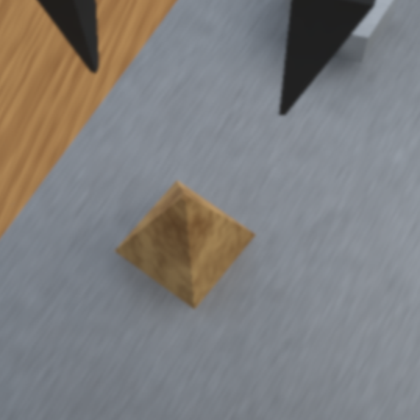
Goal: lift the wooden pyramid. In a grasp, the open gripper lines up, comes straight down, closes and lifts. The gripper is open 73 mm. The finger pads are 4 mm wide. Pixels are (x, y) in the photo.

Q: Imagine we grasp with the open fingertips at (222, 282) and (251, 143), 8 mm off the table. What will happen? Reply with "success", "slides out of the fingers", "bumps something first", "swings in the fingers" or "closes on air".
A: slides out of the fingers
